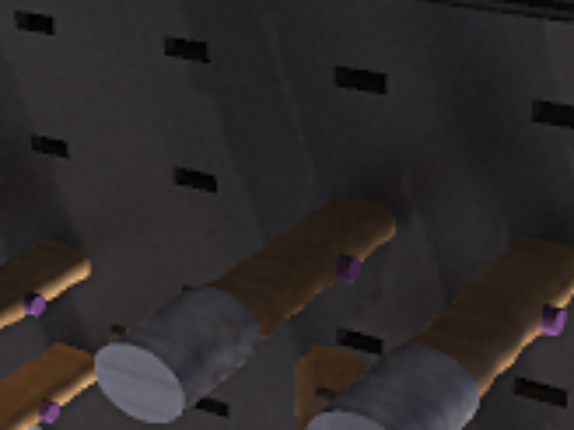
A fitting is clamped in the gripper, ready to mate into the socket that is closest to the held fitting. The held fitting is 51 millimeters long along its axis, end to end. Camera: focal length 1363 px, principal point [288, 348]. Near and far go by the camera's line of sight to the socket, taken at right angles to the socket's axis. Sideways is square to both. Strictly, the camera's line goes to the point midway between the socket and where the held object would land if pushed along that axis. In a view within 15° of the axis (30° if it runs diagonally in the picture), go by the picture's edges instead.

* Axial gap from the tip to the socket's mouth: 0.0043 m
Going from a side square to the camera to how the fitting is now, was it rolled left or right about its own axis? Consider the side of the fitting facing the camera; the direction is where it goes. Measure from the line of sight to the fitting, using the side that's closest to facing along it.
Right
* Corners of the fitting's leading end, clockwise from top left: [316, 343], [351, 350], [348, 360], [313, 353]
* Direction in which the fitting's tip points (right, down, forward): [0.00, -0.51, 0.86]
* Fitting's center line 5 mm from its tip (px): [333, 372]
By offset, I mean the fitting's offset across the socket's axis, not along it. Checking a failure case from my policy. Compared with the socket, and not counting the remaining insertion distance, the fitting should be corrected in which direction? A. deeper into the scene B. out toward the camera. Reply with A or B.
B
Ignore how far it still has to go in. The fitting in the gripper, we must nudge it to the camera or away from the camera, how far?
To the camera, 1.0 mm.
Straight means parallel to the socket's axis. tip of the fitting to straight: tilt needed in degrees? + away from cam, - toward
-22°
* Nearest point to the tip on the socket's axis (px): [343, 356]
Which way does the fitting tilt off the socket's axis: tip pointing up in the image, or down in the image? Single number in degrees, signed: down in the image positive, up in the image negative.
-24
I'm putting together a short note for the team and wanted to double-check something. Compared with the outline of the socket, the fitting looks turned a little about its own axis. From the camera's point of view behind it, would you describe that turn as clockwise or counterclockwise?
Clockwise
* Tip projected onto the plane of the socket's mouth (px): [348, 337]
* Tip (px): [332, 352]
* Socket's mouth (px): [360, 341]
